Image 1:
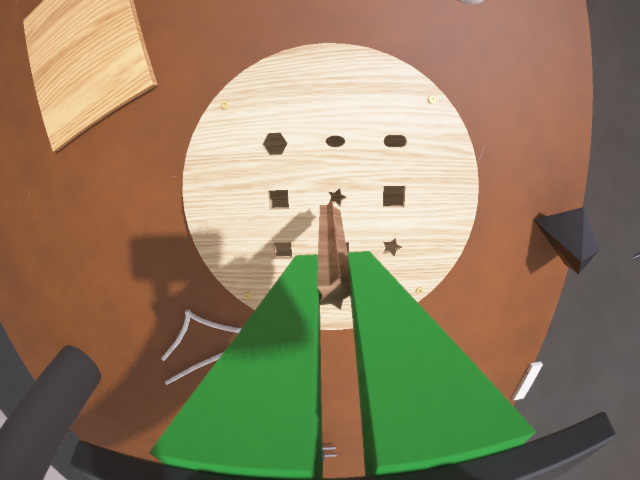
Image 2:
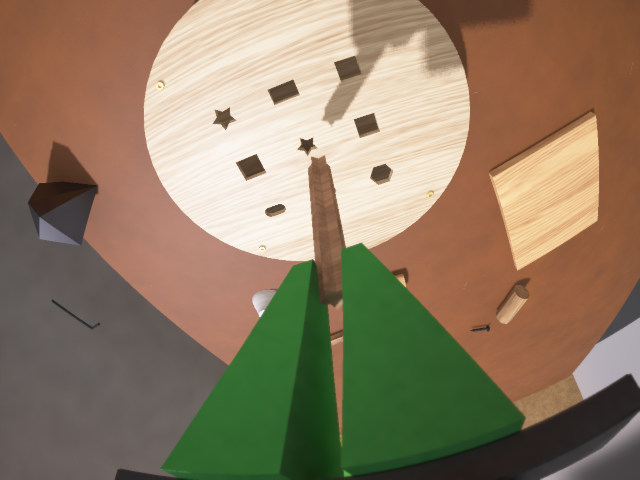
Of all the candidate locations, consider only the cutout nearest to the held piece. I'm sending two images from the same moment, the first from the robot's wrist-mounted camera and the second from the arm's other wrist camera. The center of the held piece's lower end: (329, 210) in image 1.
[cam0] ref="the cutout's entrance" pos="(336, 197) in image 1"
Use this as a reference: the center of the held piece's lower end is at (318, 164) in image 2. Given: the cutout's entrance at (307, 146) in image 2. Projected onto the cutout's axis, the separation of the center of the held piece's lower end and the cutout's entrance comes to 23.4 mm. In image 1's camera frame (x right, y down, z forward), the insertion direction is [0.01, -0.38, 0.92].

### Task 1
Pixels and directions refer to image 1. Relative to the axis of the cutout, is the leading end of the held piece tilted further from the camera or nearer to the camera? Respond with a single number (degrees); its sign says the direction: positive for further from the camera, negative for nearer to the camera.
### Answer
0
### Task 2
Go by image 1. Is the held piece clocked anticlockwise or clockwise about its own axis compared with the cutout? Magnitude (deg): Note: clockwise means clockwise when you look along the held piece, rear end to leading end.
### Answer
anticlockwise, 2°
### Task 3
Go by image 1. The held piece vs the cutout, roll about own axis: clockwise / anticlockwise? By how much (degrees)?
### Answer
anticlockwise, 2°
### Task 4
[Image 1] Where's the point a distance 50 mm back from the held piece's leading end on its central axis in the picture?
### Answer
(331, 254)
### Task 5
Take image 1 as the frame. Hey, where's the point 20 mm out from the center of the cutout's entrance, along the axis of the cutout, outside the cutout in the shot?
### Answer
(338, 208)
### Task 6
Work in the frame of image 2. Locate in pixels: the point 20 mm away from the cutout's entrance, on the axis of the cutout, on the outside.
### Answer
(308, 163)
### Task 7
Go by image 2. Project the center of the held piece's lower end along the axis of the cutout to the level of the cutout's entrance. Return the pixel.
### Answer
(315, 143)
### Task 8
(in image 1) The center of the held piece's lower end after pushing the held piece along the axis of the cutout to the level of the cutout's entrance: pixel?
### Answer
(328, 197)
